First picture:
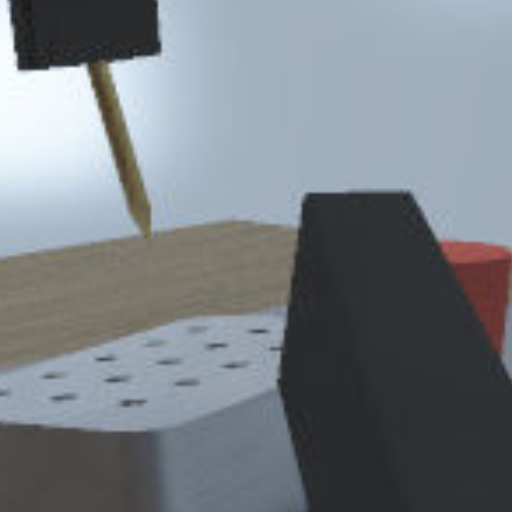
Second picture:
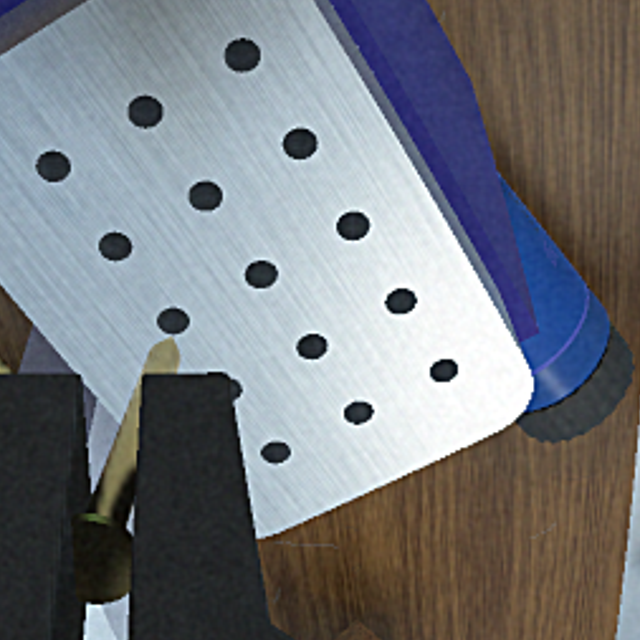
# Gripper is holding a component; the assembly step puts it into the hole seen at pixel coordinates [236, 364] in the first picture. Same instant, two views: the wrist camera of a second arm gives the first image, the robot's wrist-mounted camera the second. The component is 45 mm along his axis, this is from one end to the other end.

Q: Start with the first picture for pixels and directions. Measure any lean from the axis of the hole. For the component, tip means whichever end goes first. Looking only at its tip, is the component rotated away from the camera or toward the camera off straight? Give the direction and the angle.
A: Away from the camera, 11°

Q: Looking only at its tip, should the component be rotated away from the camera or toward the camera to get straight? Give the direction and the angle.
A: Toward the camera, 11°

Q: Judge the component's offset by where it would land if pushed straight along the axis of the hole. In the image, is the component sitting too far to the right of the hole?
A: No

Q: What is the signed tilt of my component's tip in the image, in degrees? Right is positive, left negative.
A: 9°

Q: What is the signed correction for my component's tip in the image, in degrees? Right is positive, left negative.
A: -9°

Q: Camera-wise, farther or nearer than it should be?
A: Nearer

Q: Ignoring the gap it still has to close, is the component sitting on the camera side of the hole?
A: Yes

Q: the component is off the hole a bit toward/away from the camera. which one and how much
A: toward, 4 mm
